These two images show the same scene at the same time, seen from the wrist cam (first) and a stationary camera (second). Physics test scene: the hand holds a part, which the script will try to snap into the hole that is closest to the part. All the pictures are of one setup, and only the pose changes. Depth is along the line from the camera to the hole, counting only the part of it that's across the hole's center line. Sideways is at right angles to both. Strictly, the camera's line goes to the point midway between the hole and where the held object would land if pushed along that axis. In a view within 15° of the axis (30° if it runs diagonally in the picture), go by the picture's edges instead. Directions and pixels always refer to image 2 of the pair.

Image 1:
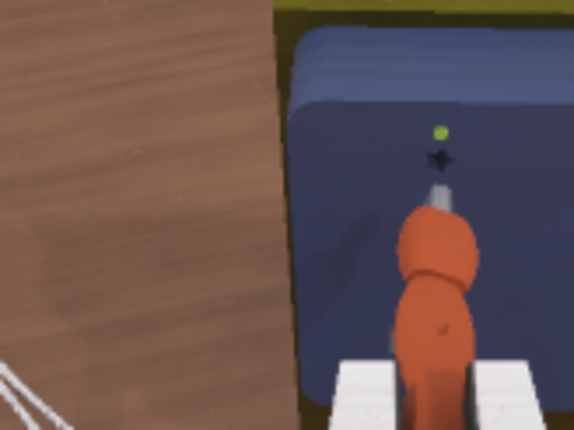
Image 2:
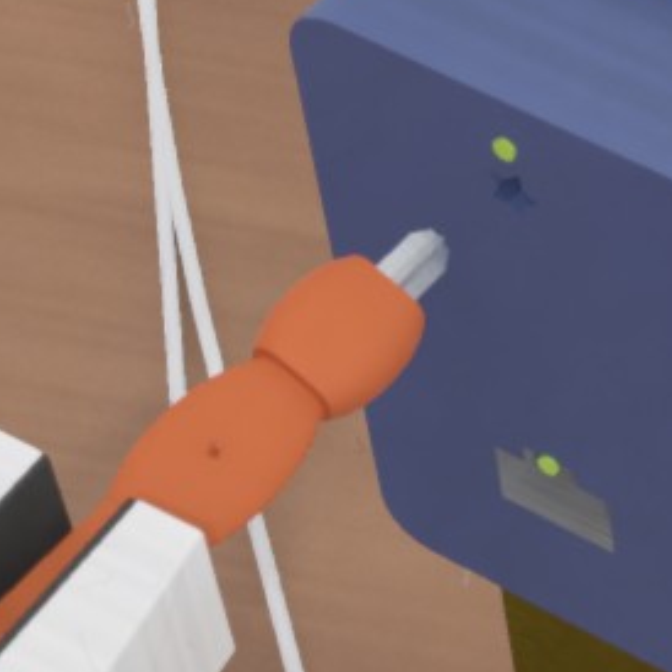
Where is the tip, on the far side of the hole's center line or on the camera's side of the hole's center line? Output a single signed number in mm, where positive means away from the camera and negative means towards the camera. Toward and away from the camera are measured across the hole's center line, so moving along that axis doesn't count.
-2.4
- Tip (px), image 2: (438, 240)
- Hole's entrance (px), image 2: (512, 193)

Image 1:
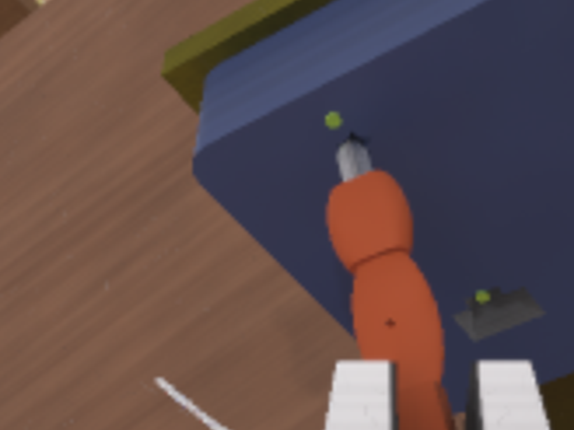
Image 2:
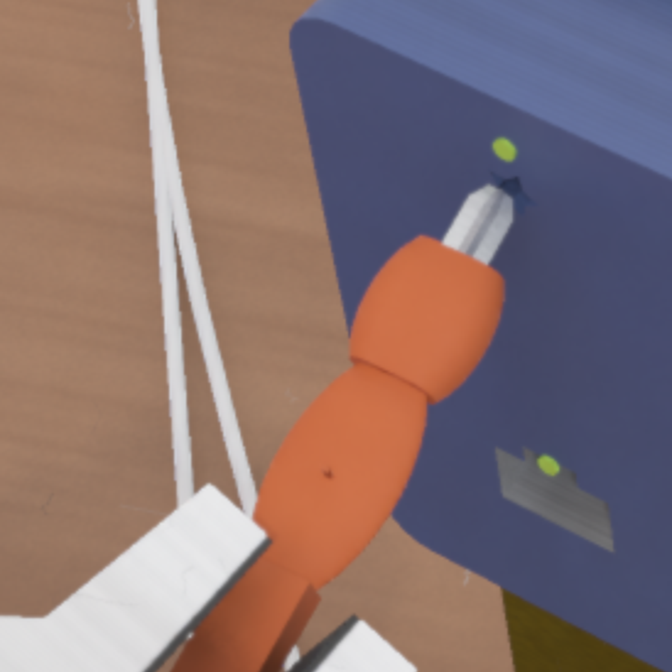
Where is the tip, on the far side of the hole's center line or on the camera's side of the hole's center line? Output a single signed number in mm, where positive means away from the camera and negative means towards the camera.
-1.6
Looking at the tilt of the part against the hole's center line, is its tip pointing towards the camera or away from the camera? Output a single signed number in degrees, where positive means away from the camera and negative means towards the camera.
-14
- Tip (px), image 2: (500, 192)
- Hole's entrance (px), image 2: (512, 193)

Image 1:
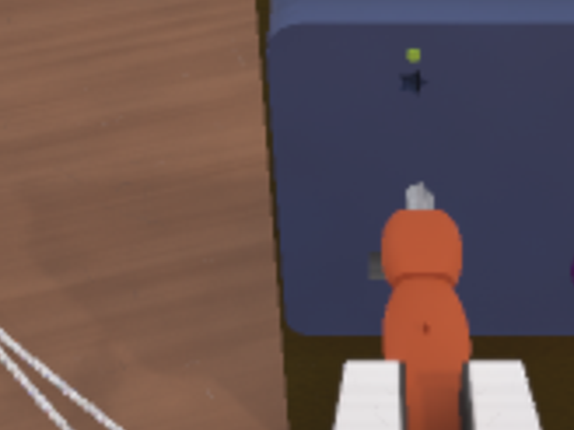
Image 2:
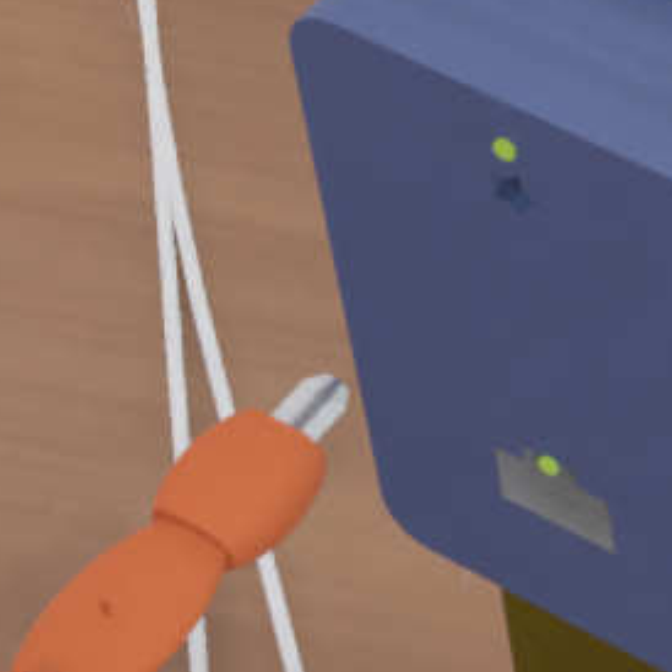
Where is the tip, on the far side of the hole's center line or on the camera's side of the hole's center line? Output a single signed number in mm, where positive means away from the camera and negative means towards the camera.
0.0
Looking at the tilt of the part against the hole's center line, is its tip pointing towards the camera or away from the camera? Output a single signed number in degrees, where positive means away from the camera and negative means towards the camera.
0
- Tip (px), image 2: (337, 383)
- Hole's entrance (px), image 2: (512, 193)
